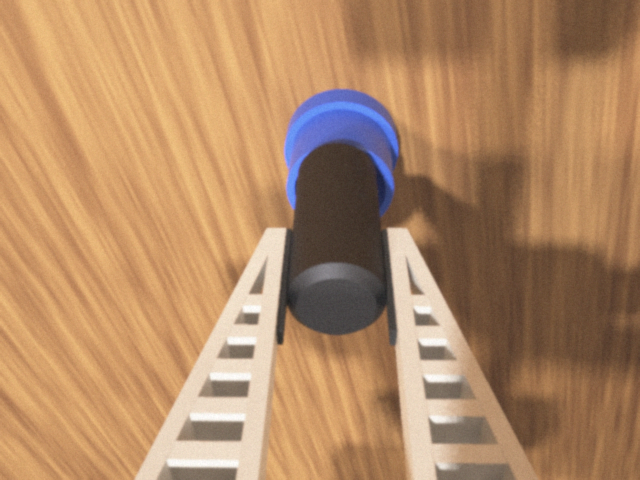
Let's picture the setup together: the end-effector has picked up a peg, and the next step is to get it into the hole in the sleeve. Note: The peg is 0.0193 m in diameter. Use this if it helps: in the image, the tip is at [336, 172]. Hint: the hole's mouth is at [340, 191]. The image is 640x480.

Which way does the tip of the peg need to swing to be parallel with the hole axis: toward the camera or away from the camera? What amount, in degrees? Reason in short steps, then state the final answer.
If it were straight, the peg would be seen about 33° from end-on
It's seen about 33° from end-on
Its tail end leans 33 - 33 = 0°
So: 0°
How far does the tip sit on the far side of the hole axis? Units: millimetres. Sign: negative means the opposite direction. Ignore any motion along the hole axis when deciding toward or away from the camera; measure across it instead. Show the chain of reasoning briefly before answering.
Tip at [336, 172], hole at [340, 191]
Gap along the axis ≈ 1.3 mm
Pushed straight in, it lands at [336, 170]
Its miss has a component of 21.0 px toward the camera
Scale that way ≈ 3.32 px/mm
Offset = 21.0 / 3.32 = 6.3 mm
So: -6.3
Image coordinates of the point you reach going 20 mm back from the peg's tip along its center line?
[336, 222]
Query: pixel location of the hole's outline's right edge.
[385, 192]
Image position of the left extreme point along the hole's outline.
[294, 189]
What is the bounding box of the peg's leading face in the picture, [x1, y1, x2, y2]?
[306, 146, 367, 197]
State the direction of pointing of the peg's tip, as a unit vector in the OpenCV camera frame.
[0.02, -0.63, 0.77]
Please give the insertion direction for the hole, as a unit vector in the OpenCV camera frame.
[0.04, -0.64, 0.77]
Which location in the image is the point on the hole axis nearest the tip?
[339, 194]
